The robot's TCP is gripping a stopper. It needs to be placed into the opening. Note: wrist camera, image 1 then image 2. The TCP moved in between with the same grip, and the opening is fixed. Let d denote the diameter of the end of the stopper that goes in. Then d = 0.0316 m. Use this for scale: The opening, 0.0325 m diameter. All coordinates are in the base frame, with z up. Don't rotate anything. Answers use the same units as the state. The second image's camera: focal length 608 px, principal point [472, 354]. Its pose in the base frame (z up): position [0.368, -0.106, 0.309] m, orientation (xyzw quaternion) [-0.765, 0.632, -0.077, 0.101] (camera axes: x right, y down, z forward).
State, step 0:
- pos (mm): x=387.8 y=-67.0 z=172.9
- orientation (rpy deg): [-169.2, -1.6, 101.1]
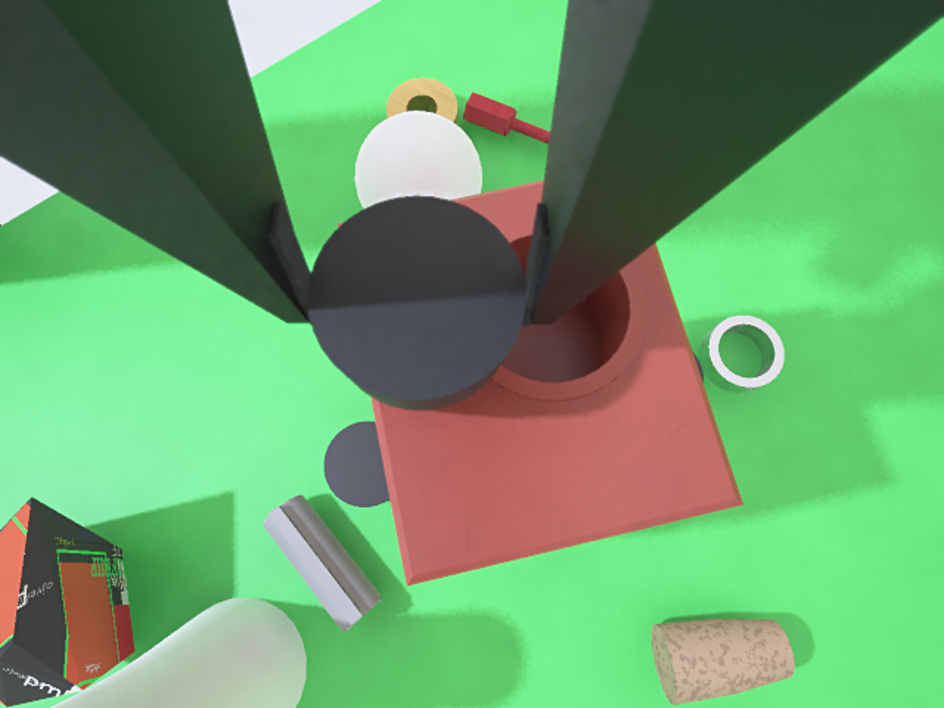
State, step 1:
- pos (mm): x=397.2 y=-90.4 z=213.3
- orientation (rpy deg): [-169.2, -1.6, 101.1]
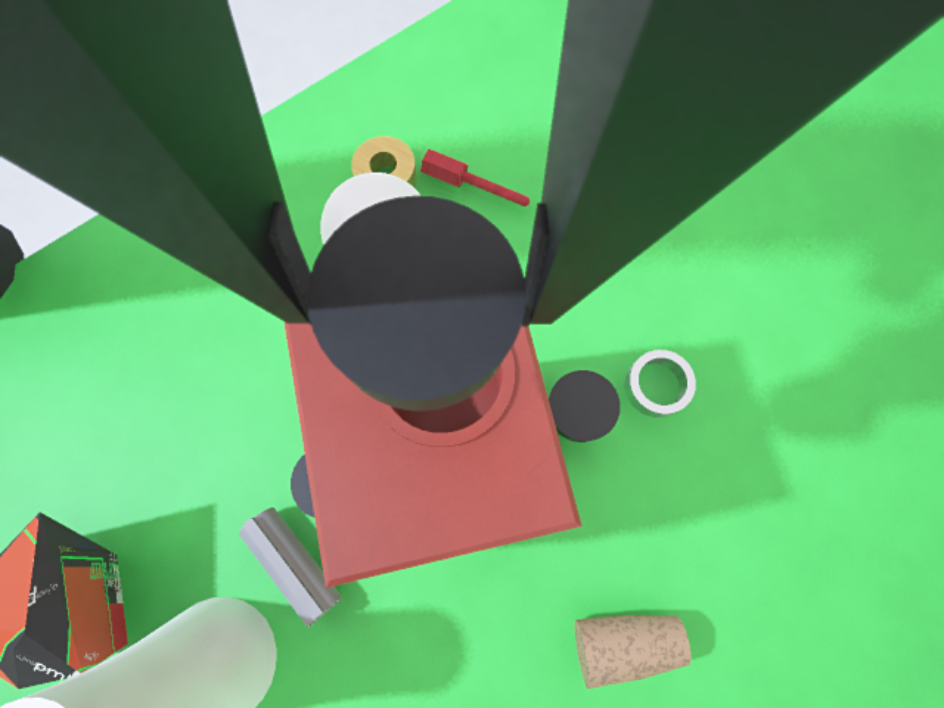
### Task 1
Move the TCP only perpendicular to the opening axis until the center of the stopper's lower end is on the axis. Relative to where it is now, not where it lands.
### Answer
x=4.4 y=0.0 z=0.0
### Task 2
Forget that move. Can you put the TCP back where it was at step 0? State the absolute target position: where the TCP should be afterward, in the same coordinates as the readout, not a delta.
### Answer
x=387.8 y=-67.0 z=172.9
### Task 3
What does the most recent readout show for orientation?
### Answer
[-169.2, -1.6, 101.1]
